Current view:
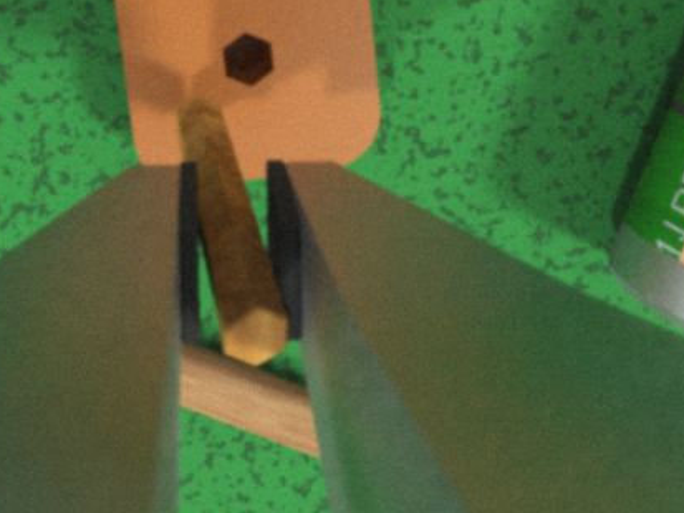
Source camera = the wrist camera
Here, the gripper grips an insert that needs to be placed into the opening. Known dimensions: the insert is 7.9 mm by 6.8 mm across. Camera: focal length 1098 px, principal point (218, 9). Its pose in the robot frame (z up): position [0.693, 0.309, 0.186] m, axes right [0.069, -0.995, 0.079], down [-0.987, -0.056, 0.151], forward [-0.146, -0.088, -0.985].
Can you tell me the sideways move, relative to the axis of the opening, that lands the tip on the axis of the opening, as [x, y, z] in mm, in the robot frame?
[8.0, -8.0, 0.0]
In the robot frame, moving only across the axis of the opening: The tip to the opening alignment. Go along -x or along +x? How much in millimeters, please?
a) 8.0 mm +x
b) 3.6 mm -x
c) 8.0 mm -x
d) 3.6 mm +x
a
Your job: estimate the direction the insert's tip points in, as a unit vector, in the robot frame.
[0.20, 0.07, -0.98]
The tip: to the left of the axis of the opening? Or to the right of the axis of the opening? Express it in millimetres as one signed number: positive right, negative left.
-8.5
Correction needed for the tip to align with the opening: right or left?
Right
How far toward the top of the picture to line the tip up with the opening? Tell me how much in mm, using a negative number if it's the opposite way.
7.4
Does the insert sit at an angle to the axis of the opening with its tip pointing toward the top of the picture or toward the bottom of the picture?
Up
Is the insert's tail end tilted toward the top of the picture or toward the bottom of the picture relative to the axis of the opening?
Down
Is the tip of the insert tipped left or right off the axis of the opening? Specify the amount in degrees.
Left, 3°
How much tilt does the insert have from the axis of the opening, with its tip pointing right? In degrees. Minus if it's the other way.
-3
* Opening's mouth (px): (248, 59)
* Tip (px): (197, 117)
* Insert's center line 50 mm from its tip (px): (250, 313)
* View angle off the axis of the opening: 13°
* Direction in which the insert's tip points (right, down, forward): [-0.13, -0.35, 0.93]
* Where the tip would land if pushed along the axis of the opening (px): (195, 106)
